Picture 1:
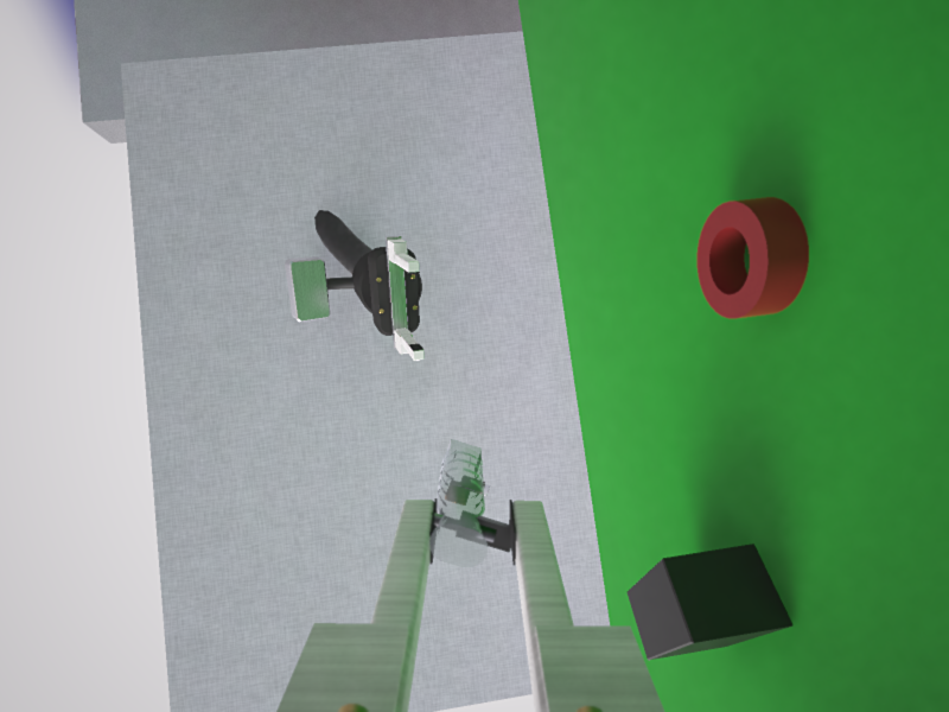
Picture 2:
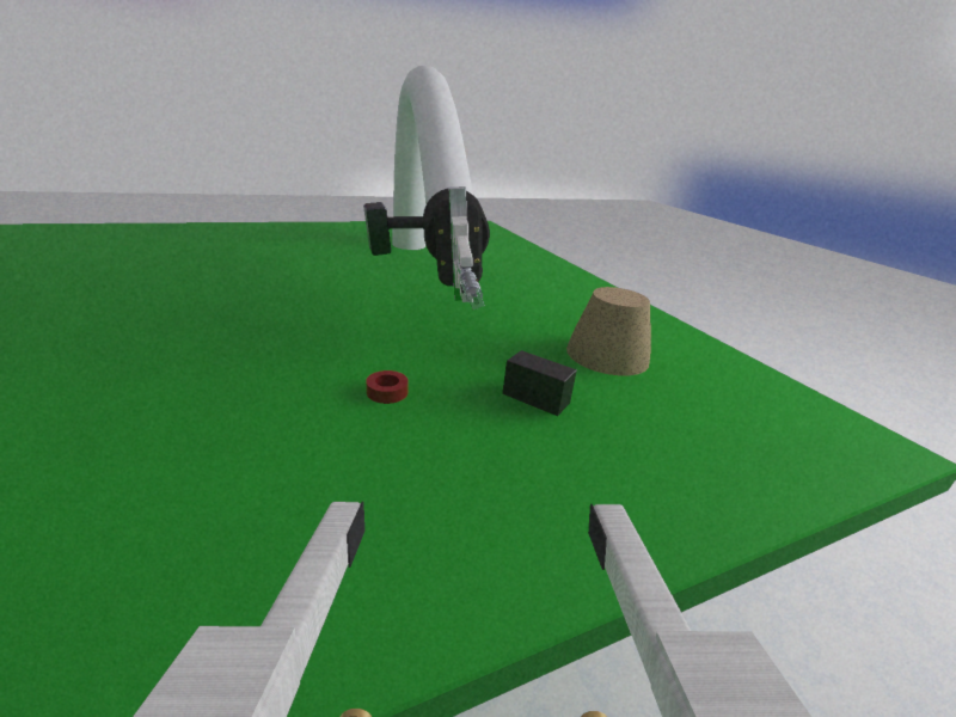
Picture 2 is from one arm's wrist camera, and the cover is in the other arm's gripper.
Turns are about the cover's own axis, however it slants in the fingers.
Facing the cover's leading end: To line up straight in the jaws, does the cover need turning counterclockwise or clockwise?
Clockwise

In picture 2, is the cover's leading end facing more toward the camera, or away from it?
Toward

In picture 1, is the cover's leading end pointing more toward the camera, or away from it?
Away
